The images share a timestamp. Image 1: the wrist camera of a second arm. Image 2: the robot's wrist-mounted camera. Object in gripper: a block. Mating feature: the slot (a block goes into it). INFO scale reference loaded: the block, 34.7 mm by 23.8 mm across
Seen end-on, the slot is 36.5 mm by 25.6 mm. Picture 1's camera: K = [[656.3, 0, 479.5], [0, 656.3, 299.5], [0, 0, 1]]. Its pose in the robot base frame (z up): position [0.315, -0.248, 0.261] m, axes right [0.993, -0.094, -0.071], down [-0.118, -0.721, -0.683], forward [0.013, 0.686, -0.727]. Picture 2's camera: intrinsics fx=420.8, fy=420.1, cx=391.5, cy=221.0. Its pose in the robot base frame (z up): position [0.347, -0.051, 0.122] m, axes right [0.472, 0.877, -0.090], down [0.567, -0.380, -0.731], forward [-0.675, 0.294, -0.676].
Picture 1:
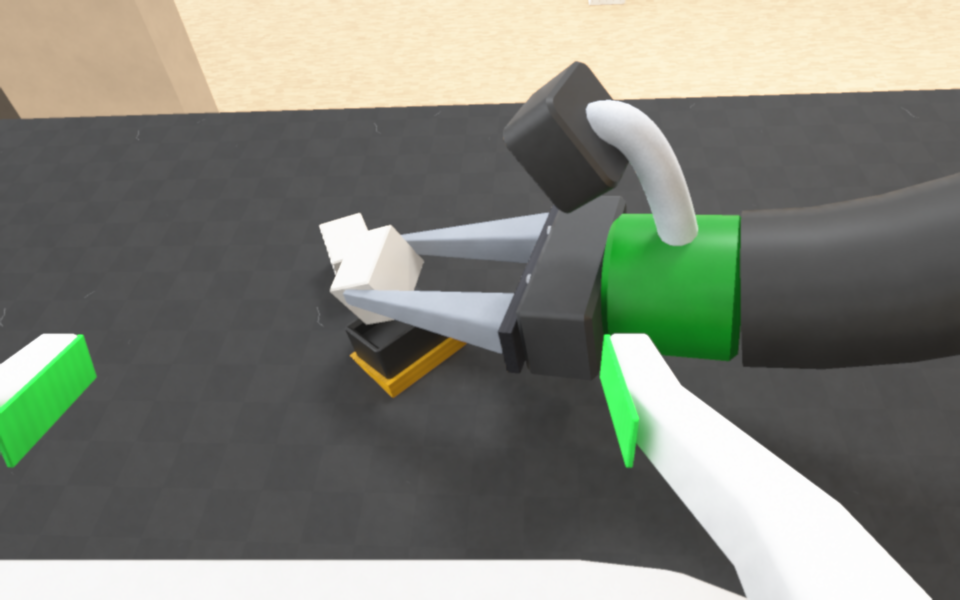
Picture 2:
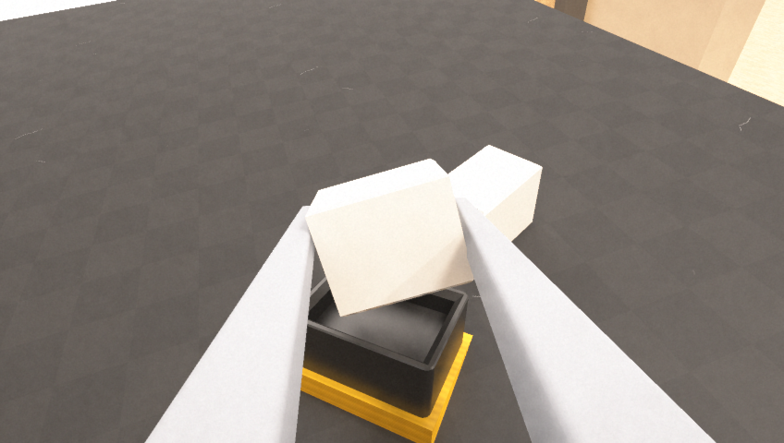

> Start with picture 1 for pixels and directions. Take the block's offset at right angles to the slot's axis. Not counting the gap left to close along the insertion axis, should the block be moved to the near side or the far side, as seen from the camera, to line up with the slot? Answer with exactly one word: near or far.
near
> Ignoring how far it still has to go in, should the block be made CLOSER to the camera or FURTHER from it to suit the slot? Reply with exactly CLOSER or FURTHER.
CLOSER
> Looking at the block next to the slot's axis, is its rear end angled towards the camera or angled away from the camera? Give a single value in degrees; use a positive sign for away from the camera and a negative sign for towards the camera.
-4
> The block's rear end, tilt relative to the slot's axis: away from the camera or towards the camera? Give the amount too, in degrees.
Towards, 4°
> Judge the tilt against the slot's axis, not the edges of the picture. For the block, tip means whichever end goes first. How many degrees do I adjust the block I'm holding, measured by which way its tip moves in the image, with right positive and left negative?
-20°
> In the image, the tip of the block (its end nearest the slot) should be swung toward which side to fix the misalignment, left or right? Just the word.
left
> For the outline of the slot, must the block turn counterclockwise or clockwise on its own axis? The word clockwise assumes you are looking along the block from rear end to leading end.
Clockwise
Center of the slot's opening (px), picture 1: [395, 315]
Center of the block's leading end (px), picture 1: [396, 293]
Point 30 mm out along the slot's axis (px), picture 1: [375, 265]
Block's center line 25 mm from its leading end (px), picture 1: [365, 262]
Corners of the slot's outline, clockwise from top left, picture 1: [351, 325], [409, 287], [438, 304], [379, 345]
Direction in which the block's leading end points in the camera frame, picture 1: [0.51, 0.58, 0.64]
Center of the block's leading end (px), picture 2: [404, 281]
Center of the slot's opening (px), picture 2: [381, 303]
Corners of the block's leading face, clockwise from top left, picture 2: [349, 280], [453, 251], [470, 282], [345, 316]
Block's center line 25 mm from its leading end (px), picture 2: [379, 197]
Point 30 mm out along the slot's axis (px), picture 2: [381, 213]
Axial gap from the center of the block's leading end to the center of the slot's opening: 8.7 mm
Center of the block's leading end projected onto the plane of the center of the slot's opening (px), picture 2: [403, 305]
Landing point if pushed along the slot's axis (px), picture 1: [401, 307]
